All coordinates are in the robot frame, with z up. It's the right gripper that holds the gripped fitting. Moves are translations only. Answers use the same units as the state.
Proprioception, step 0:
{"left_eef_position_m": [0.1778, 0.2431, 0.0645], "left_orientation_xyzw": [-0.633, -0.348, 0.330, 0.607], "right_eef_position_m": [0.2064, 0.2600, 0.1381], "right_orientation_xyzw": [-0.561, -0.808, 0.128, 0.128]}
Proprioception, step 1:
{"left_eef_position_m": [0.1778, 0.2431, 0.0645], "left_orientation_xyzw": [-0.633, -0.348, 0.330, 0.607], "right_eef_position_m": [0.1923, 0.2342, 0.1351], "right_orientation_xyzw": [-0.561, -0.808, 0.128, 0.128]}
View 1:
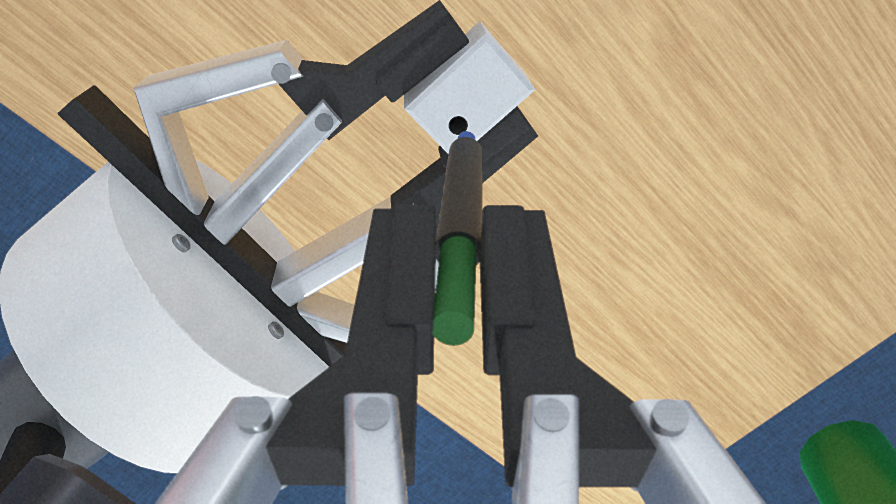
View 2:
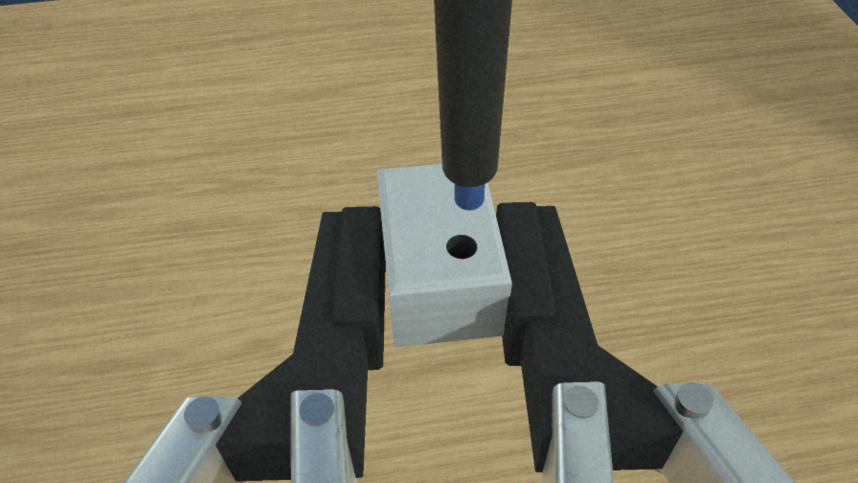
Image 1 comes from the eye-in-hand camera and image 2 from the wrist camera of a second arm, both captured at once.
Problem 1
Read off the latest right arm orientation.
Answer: [-0.561, -0.808, 0.128, 0.128]

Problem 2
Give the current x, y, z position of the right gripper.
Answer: [0.1923, 0.2342, 0.1351]
